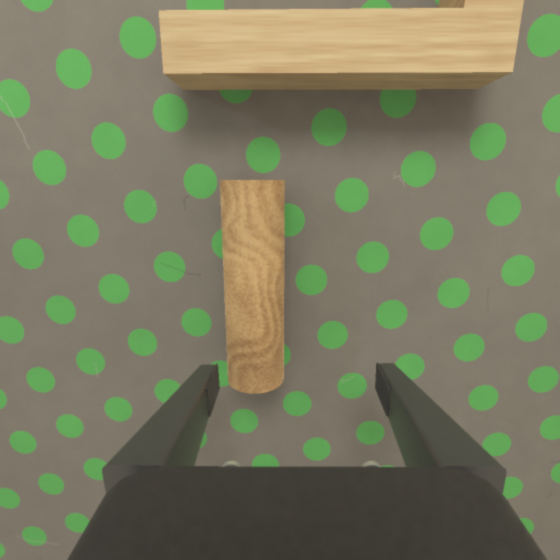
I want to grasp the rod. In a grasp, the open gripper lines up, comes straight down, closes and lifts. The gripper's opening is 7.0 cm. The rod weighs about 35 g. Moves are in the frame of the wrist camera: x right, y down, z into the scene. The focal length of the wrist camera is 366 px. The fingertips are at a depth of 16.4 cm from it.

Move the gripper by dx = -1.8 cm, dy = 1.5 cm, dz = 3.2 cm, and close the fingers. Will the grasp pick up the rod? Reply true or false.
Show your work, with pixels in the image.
Open fingertips: (195, 388) and (326, 388)
Their height above the table: 0.5 cm
Way in: clear.
Between the pads: nothing. They close 0.5 cm to the side of it.
Answer: false
